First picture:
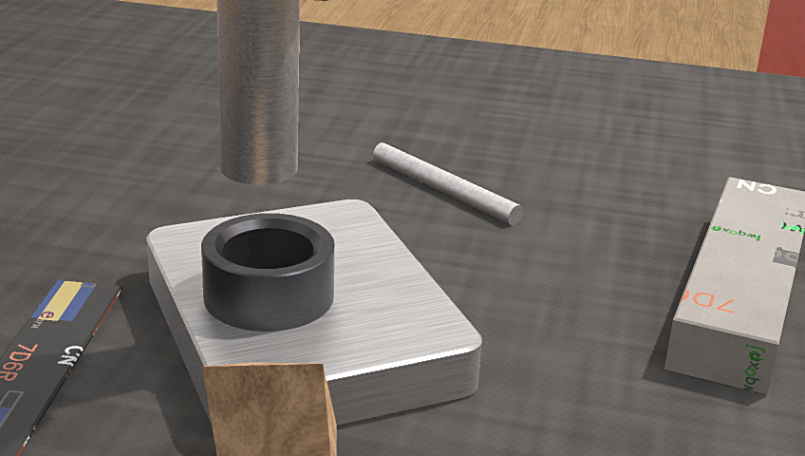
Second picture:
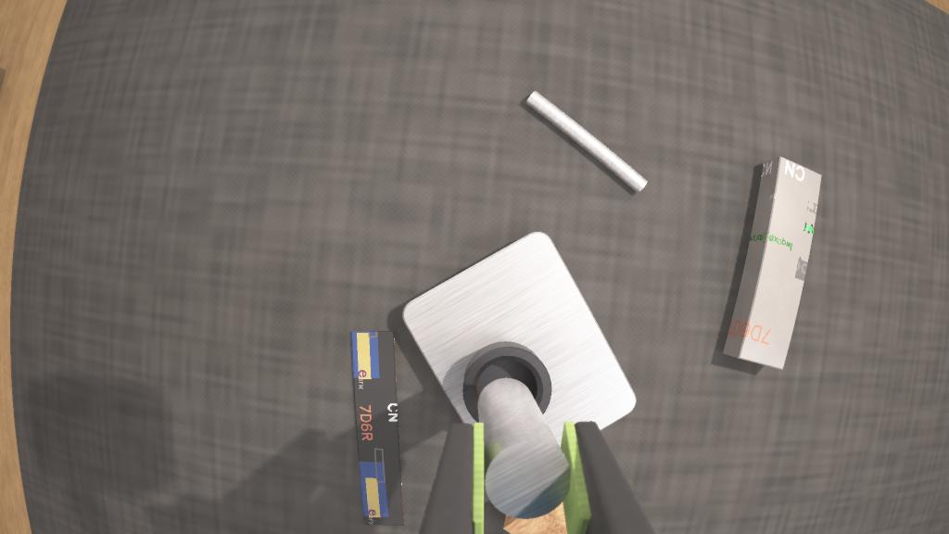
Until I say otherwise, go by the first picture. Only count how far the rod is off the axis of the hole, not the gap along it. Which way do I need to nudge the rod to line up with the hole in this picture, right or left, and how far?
Right, 2.1 mm
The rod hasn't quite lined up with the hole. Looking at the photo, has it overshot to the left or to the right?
It has overshot to the left.
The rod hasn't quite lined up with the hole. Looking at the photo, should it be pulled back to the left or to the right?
It should be pulled back to the right.
